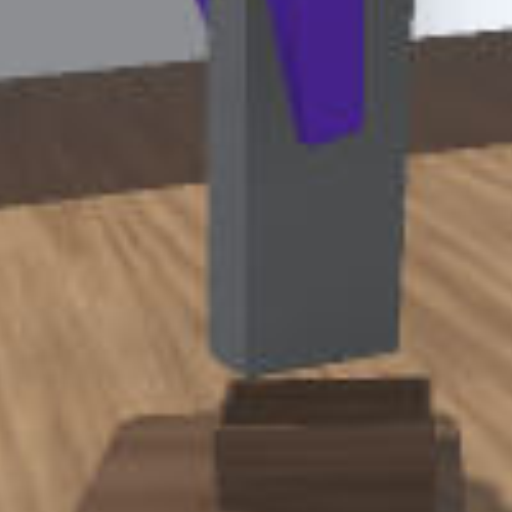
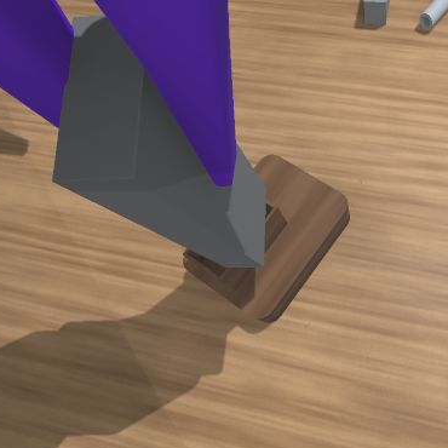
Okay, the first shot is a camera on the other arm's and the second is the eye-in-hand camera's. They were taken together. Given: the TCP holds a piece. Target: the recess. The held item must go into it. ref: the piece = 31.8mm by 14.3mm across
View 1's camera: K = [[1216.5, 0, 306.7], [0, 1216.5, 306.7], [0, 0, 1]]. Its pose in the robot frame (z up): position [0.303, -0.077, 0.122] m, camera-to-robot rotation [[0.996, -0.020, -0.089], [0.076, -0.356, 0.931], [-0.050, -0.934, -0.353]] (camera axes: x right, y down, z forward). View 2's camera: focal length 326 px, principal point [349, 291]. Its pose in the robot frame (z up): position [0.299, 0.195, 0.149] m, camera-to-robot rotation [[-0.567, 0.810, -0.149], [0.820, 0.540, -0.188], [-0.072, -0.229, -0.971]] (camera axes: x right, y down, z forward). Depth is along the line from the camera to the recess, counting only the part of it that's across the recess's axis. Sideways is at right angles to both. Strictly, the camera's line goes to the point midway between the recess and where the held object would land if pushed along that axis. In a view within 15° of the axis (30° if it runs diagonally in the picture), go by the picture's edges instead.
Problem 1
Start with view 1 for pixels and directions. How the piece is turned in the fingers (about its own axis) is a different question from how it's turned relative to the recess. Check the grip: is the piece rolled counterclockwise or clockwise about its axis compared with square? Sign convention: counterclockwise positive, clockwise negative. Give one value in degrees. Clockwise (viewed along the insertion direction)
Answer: 0.4

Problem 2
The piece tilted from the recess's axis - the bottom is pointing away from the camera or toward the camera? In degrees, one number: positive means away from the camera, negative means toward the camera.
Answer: -3.6

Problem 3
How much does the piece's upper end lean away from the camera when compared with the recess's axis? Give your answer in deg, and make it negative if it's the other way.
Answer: 3.6

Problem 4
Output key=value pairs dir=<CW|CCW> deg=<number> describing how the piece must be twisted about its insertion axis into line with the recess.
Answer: dir=CW deg=34.7

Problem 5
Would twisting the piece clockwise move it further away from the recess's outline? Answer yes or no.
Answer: No

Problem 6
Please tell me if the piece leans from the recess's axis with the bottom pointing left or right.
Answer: left

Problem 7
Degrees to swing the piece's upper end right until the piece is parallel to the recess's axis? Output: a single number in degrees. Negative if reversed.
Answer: -4.0

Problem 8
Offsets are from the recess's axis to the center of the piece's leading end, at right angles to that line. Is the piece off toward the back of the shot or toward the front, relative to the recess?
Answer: Toward the back

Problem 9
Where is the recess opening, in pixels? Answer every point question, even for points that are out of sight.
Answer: [325, 401]

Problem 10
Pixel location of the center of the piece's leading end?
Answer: [304, 353]

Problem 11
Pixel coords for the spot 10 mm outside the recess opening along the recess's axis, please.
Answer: [322, 349]

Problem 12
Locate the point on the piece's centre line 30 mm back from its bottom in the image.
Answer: [307, 191]

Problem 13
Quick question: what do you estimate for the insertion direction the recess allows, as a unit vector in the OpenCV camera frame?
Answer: [0.05, 0.93, 0.35]

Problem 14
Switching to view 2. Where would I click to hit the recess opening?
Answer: [230, 230]

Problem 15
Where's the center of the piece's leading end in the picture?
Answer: [247, 227]

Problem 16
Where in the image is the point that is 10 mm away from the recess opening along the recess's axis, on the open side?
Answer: [218, 219]

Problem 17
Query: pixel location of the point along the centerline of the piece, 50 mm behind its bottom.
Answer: [169, 156]

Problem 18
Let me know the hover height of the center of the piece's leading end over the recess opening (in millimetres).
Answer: 5.7 mm

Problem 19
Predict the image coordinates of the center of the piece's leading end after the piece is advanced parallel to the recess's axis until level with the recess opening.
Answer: [252, 233]

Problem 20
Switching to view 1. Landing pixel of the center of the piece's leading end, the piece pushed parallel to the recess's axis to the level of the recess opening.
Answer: [306, 382]

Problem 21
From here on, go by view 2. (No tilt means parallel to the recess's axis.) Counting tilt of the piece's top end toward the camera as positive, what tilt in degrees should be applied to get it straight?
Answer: -4.6°

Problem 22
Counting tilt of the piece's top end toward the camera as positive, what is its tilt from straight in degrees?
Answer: 4.6°
